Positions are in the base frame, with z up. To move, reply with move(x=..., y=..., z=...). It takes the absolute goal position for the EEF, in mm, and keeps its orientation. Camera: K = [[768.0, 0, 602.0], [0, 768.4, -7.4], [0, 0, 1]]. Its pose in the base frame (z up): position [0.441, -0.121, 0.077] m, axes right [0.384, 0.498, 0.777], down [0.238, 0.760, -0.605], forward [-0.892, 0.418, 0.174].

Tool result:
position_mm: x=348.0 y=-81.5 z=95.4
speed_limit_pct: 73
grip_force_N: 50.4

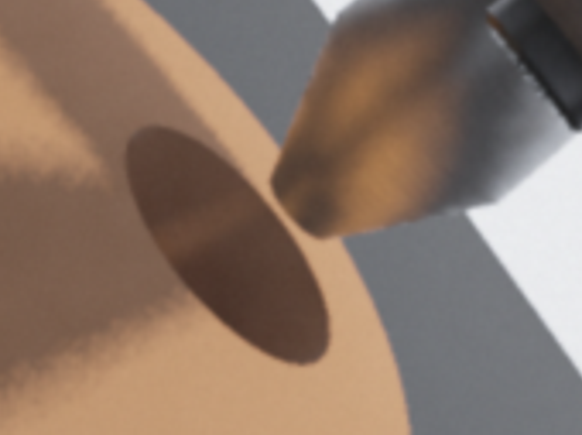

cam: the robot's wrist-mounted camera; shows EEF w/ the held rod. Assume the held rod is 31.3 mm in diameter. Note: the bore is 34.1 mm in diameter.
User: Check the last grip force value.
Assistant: 50.4 N
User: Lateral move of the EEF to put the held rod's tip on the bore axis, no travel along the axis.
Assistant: move(x=349.9, y=-83.9, z=95.4)
